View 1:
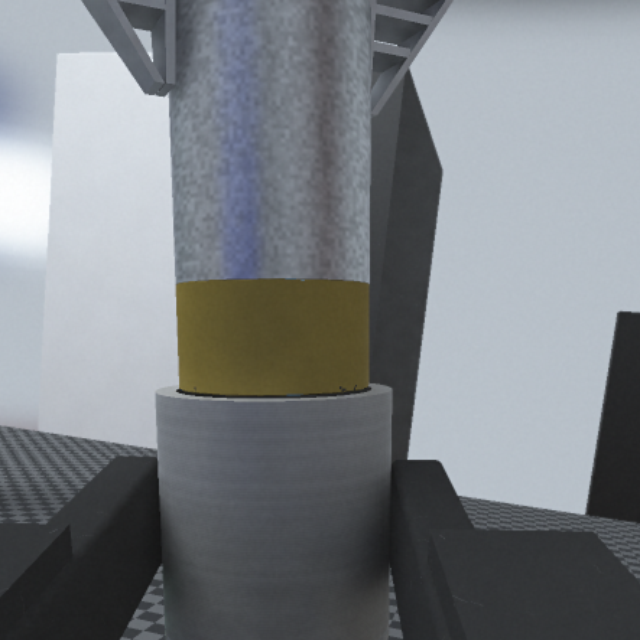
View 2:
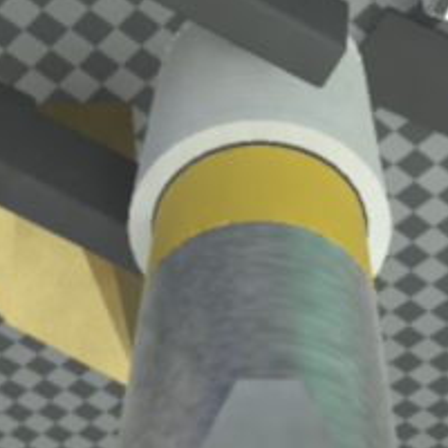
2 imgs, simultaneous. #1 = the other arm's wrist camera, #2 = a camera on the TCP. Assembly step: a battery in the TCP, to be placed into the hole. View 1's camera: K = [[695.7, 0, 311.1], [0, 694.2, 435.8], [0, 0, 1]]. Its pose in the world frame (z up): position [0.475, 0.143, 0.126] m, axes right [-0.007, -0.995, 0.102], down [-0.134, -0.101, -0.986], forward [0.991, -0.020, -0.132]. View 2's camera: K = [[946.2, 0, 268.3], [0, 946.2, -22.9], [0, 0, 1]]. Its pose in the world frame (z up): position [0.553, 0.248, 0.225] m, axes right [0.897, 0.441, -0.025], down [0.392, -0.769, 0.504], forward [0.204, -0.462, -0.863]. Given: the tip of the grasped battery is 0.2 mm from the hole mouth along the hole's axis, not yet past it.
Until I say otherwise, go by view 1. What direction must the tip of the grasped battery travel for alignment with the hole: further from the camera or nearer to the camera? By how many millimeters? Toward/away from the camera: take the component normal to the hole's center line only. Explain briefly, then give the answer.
View 1: tip at (274, 387), hole at (274, 388)
View 2: tip at (259, 232), hole at (259, 231)
Let g be the gap along the axis, d the offset away from view 1's camera, and s the offset to the right in view 1
s ≈ 0.0 mm
In view 1 it looks 0.1 mm out along the axis: 1.0 g + 0.09 d = 0.1
In view 2 it looks 0.0 mm across the axis (right is positive): 0.92 d - 0.39 s = 0.0
Solving: g = 0.1 mm, d = 0.0 mm
Answer: 0.0 mm
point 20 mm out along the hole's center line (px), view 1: (272, 272)
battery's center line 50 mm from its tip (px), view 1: (270, 84)
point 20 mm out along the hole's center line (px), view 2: (258, 326)
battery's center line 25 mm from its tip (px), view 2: (258, 355)
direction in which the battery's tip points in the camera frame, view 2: [0.00, -0.41, 0.91]
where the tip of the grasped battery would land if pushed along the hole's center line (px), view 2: (259, 231)
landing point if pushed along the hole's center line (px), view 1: (274, 388)
